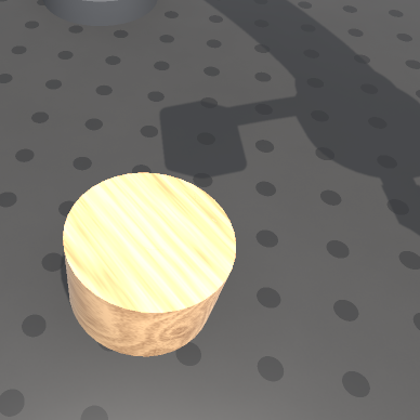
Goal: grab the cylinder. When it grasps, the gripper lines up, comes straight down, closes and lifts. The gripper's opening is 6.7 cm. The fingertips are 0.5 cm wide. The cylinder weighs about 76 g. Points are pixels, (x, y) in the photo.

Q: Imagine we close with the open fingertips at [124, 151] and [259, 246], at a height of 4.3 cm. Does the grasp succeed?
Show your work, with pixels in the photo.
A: Way in: clear.
Between the pads: nothing. They close 0.3 cm short of it.
Answer: No.
